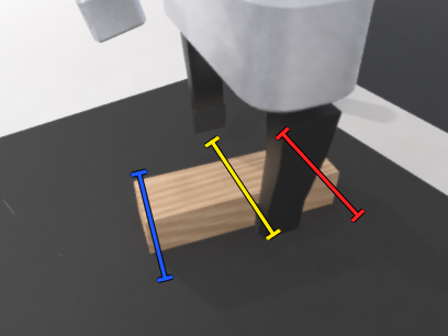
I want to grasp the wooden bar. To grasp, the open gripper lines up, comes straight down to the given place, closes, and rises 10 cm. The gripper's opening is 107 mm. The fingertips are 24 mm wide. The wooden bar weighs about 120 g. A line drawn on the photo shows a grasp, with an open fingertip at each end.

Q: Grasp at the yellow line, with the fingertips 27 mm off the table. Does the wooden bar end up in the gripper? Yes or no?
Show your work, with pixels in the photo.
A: Open fingertips: (212, 141) and (273, 234)
Way in: clear.
The fingers overlap it by 5 mm from their tips.
Width at the pads: 42 mm
Once gripped, the pads press on it head-on.
Weight: about 120 g
Center of mass: (236, 192), 2 mm horizontally from the middle of where it's gripped
The pads can hold that.
Answer: Yes
